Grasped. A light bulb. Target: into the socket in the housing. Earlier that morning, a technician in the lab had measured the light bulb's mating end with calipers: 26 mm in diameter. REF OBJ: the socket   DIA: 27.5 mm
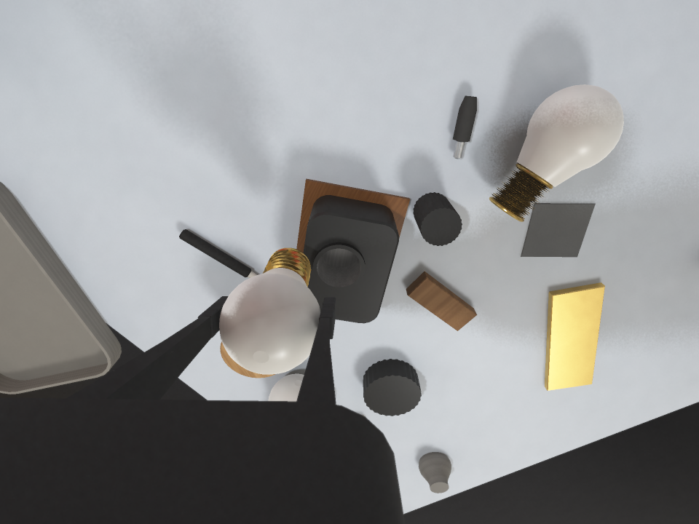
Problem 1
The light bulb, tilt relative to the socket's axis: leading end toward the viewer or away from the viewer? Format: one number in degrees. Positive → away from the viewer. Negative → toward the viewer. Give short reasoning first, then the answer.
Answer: Leading end at x=289, y=266
50 mm back along its center line: x=273, y=316
If it were straight, that would be at x=273, y=317
The difference has a component of 0.8 px toward the viewer
At about 1.7 px/mm, that's 0.8 / 1.7 = 0.5 mm
Its tail end leans asin(0.5 / 50) = 1° that way, so its leading end points away from the viewer
So: +1

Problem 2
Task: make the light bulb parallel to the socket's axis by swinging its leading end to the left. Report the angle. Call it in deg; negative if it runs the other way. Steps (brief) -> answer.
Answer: Leading end at x=289, y=266
50 mm back along its center line: x=273, y=316
If it were straight, that would be at x=273, y=317
The difference has a component of 0.0 px to the left
At about 2.15 px/mm, that's 0.0 / 2.15 = 0.0 mm
Its tail end leans asin(0.0 / 50) = 0° that way
So: 0
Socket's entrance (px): x=339, y=268
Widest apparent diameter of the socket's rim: 44 px
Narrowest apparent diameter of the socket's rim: 38 px
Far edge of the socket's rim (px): x=334, y=286
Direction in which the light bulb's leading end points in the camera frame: [0.00, -0.46, 0.89]
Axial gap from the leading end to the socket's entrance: 7.7 mm
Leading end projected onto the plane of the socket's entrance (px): x=291, y=260
